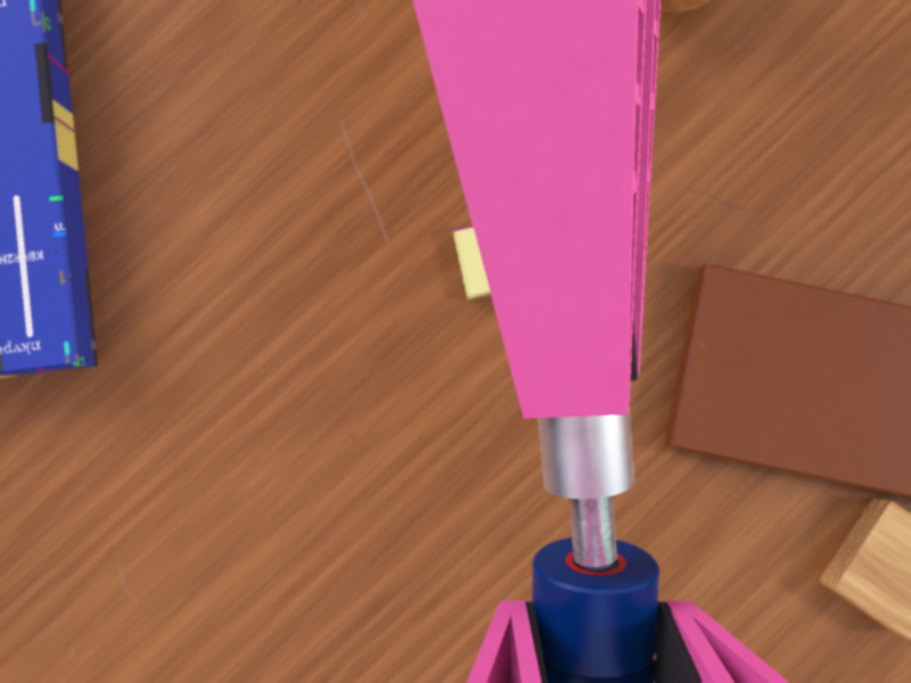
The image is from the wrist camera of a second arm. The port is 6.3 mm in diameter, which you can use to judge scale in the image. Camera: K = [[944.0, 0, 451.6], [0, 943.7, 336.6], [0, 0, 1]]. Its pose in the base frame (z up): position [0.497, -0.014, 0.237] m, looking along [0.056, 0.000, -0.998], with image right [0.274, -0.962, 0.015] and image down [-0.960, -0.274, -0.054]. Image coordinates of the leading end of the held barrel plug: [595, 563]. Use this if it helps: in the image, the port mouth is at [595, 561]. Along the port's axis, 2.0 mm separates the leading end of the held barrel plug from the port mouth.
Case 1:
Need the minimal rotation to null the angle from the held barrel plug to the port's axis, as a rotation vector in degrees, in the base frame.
[2, -1, -6]
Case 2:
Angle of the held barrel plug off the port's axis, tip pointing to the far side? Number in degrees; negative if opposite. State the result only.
-1
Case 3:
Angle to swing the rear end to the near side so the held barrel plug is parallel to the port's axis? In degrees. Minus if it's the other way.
1
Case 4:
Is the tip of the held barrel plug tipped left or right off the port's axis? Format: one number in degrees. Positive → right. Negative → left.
6
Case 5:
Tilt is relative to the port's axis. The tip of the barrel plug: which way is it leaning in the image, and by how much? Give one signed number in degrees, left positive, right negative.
-6°
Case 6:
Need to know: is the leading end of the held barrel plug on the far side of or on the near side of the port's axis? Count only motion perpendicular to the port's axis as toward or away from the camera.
Near side
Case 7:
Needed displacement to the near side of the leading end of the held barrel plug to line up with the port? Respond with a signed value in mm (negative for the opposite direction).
-4.7
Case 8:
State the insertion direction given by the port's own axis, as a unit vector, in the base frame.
[-0.93, -0.27, -0.27]
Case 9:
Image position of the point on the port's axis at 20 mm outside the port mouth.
[600, 418]
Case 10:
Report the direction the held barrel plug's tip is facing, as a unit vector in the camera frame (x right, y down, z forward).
[0.11, 0.98, 0.18]
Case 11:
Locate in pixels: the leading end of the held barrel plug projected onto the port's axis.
[596, 547]
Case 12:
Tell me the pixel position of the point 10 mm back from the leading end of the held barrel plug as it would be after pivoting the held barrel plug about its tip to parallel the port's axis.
[598, 490]
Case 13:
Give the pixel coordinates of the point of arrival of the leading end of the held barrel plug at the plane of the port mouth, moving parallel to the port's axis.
[595, 577]
